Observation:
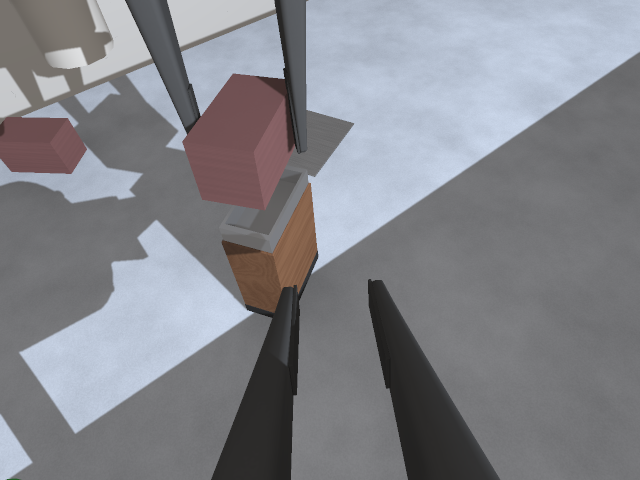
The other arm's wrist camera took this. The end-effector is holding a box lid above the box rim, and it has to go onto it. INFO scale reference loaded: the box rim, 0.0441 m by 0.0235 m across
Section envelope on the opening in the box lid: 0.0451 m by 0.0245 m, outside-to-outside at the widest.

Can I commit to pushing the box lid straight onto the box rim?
Not yet. Tilt the box lid's back end 2.1° to the near side, pivoting on its leading end. Twist it 5.0° clockwise, as seen from its back end. Shift the box lid 1.8 mm right and 8.2 mm to the near side. Then guide it straight on.
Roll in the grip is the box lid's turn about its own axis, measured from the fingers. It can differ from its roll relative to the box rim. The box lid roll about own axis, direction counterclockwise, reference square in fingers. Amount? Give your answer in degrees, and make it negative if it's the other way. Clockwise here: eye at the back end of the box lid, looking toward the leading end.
-26.8
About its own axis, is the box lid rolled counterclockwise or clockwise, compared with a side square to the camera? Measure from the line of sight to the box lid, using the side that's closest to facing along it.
Clockwise
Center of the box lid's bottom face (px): [253, 167]
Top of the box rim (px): [265, 197]
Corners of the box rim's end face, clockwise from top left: [261, 159], [307, 169], [269, 240], [218, 227]
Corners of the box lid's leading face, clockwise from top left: [244, 131], [299, 138], [265, 210], [202, 200]
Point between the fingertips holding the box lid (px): [255, 157]
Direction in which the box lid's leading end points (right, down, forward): [0.04, 0.64, 0.77]
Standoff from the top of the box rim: 11.1 mm
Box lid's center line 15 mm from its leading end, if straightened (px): [247, 140]
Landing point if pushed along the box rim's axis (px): [258, 185]
